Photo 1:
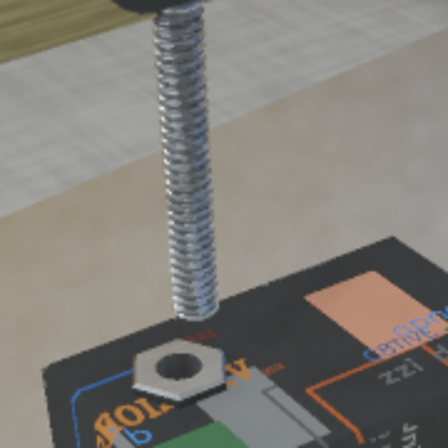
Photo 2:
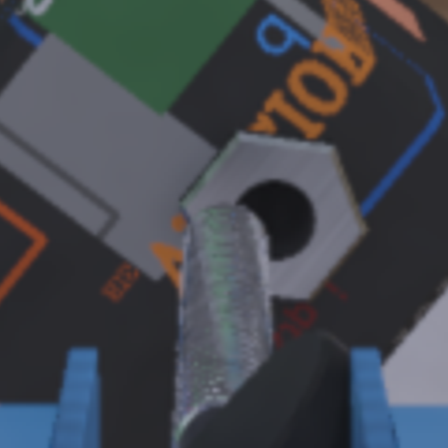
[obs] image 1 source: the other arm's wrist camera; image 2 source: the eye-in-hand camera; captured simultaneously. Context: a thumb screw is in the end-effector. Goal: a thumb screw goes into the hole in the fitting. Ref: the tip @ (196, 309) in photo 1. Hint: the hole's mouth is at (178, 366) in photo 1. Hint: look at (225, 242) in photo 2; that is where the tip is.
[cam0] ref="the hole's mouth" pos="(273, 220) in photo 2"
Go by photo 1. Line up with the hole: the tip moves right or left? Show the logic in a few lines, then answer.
Tip at (196, 309), hole at (178, 366)
Gap along the axis ≈ 8.7 mm
Pushed straight in, it lands at (200, 376)
Its miss has a component of 20.8 px right
Scale that way ≈ 8.91 px/mm
Offset = 20.8 / 8.91 = 2.3 mm
So: Left
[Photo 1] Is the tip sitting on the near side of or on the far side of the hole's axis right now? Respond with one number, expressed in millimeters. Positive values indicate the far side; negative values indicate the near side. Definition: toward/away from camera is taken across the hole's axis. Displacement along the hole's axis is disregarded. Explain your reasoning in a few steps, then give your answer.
Photo 1: tip at (196, 309), hole at (178, 366)
Photo 2: tip at (225, 242), hole at (273, 220)
Let g be the gap along the axis, d the offset away from photo 1's camera, and s the offset to the right in photo 1
s ≈ 2.3 mm
In photo 1 it looks 5.9 mm out along the axis: 0.83 g + 0.56 d = 5.9
In photo 2 it looks 1.0 mm out along the axis: 0.28 g + 0.91 d + 0.3 s = 1.0
Solving: g = 8.7 mm, d = -2.3 mm
So: -2.3
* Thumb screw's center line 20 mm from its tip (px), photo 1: (184, 130)
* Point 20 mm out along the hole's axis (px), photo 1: (166, 202)
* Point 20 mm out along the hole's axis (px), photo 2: (281, 324)
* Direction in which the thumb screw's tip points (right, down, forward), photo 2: [0.00, -0.19, 0.98]
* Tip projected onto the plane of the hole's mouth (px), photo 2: (225, 201)
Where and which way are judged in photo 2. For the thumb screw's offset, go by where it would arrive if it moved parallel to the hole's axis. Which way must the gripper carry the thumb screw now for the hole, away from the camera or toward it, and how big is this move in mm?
Away from the camera, 1.4 mm.
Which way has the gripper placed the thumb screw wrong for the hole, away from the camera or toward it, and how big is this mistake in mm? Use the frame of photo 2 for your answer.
Toward the camera, 1.4 mm.
